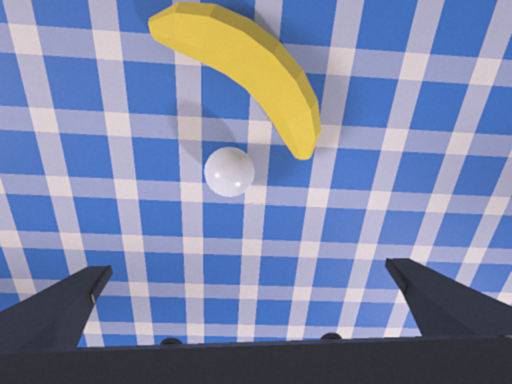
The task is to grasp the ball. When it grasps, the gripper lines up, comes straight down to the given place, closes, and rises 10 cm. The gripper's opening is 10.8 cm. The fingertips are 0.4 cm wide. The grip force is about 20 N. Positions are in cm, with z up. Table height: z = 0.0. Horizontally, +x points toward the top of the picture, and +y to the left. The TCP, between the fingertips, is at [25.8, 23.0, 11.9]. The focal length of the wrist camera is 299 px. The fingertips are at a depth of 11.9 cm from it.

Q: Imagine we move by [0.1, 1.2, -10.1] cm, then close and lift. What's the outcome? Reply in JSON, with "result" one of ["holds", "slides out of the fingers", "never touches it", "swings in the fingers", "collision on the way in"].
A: {"result": "holds"}

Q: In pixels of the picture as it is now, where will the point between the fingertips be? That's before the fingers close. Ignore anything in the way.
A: [230, 172]
